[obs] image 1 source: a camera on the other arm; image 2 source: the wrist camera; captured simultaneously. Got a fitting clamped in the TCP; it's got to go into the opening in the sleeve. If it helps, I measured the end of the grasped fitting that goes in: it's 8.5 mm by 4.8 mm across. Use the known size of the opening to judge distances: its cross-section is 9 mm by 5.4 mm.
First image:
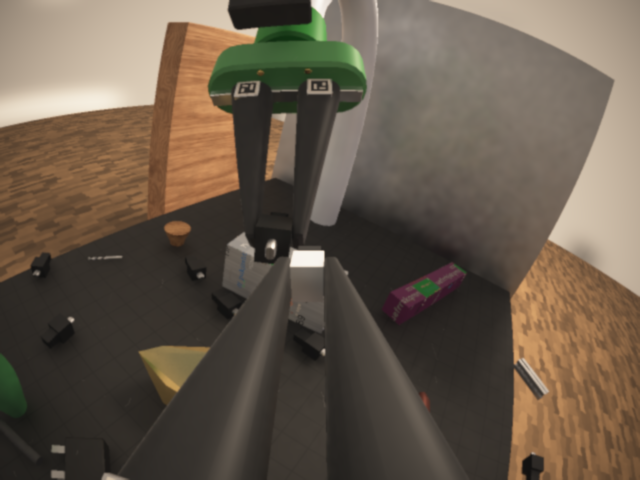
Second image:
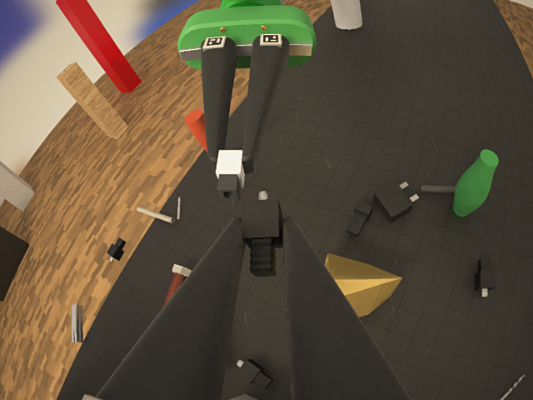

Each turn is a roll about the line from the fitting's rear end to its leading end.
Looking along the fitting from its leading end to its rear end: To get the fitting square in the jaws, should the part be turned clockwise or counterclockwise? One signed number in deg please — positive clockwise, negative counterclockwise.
-8
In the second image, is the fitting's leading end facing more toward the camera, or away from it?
Away
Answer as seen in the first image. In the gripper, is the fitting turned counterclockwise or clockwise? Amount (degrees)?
8 degrees clockwise
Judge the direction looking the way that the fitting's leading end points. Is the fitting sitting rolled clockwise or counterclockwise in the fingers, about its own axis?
Counterclockwise
